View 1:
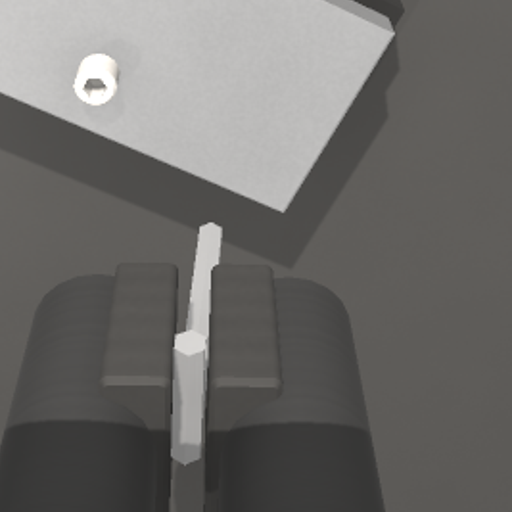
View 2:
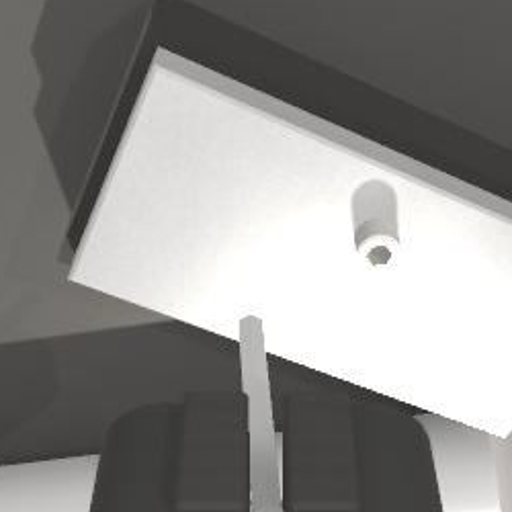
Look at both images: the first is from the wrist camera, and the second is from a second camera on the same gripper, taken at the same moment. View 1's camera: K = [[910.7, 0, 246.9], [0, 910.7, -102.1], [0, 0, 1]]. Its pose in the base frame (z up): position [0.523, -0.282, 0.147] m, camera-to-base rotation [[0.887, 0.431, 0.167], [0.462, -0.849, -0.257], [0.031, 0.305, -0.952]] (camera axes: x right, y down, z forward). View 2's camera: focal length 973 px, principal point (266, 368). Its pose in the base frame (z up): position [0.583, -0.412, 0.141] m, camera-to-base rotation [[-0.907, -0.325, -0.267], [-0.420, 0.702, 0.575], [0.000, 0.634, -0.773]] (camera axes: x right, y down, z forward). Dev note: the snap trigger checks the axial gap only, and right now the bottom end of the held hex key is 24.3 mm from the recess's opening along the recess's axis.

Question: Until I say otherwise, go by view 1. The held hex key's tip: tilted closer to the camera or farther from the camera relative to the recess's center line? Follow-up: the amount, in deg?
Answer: farther, 1°

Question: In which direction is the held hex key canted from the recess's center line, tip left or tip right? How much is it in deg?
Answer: right, 4°

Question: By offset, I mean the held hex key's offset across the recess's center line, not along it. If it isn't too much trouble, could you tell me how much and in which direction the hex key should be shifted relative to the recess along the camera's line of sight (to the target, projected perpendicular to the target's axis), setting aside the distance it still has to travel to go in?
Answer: 4.5 mm toward the camera

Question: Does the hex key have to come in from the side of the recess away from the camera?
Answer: Yes
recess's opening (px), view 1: (95, 88)
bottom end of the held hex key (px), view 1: (210, 232)
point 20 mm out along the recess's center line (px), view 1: (75, 166)
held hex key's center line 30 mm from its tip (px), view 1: (187, 430)
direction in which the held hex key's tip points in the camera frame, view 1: [0.04, -0.28, 0.96]
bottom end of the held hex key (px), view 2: (250, 324)
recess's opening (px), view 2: (379, 255)
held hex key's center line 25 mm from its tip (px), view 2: (264, 483)
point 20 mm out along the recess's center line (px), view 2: (393, 343)
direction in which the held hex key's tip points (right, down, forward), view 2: [-0.07, -0.65, 0.75]
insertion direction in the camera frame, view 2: [0.00, -0.63, 0.77]
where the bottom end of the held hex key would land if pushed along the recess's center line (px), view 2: (252, 216)
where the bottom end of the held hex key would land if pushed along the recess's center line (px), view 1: (211, 127)

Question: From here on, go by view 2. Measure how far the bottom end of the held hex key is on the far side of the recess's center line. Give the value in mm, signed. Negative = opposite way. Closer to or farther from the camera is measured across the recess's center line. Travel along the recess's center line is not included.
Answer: -7.9

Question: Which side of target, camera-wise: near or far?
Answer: Near.
